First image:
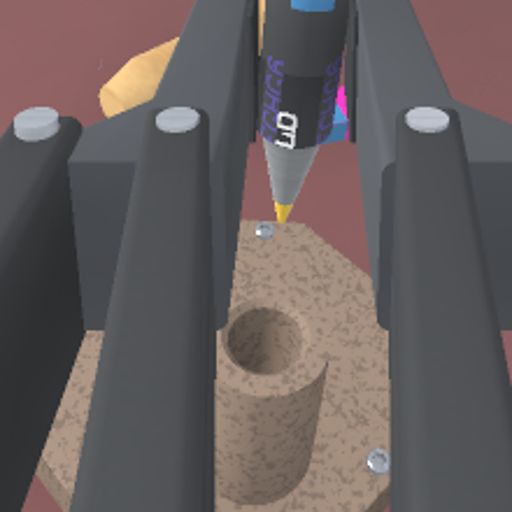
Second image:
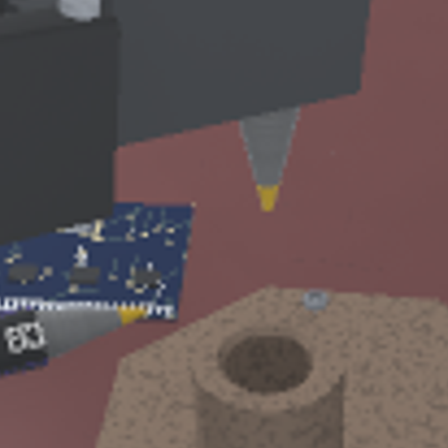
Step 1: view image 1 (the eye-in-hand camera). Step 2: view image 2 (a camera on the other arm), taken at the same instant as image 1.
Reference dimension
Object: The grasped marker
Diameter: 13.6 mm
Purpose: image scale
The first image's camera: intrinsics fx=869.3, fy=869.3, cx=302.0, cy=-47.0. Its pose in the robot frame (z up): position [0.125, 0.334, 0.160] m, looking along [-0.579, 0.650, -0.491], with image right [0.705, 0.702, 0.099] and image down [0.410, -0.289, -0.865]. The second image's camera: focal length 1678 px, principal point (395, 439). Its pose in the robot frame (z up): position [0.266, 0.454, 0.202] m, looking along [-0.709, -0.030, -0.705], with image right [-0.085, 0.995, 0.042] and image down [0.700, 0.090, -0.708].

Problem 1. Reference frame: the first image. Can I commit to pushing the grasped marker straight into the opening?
Yes. It's lined up and straight, so guide it straight in.
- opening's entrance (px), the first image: (266, 335)
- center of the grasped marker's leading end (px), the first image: (281, 220)
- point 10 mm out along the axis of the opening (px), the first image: (269, 302)
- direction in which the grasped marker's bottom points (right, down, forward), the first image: [-0.10, 0.87, 0.48]
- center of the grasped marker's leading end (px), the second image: (268, 209)
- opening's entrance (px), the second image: (268, 358)
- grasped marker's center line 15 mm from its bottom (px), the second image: (267, 132)
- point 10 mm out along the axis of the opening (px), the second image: (267, 315)
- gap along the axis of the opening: 0.0329 m
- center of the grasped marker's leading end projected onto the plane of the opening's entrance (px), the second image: (270, 358)
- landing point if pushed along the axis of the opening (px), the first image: (267, 334)
